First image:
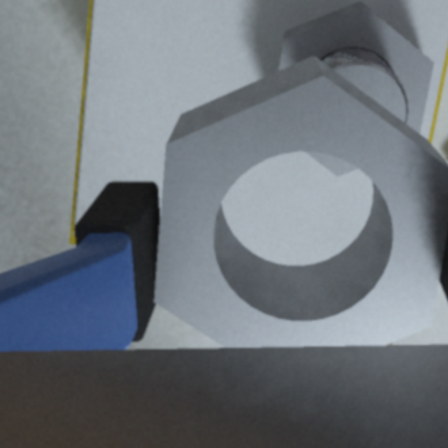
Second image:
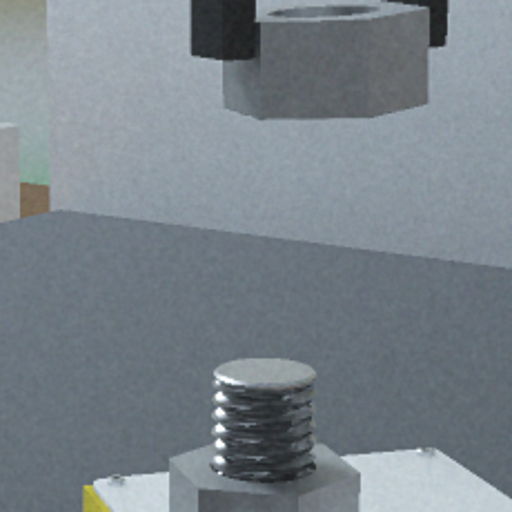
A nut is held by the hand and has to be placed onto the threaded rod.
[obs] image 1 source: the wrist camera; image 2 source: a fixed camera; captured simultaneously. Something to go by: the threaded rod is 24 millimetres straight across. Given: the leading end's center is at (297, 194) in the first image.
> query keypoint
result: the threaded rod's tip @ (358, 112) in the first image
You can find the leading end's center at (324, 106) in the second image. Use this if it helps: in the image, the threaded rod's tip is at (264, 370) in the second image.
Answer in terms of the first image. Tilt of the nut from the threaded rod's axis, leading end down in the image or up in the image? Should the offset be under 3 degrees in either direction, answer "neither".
neither
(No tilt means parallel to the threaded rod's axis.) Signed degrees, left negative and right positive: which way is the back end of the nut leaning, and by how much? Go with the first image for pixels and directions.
+2°
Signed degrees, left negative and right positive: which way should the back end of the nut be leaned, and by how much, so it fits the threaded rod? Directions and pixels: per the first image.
-2°
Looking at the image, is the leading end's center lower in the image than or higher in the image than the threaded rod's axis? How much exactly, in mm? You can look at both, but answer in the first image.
lower, 1.0 mm
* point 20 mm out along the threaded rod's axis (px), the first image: (365, 132)
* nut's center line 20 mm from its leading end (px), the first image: (303, 237)
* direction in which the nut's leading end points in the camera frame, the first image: [-0.05, -0.26, 0.97]
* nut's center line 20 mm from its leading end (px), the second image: (323, 13)
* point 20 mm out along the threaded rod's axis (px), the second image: (266, 283)
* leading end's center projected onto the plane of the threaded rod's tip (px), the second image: (316, 362)
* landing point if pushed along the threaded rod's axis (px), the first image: (296, 117)
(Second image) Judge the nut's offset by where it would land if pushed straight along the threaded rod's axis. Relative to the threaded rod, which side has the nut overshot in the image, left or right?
Right
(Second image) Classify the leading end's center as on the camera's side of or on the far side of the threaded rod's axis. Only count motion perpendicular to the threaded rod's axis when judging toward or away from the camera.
far side
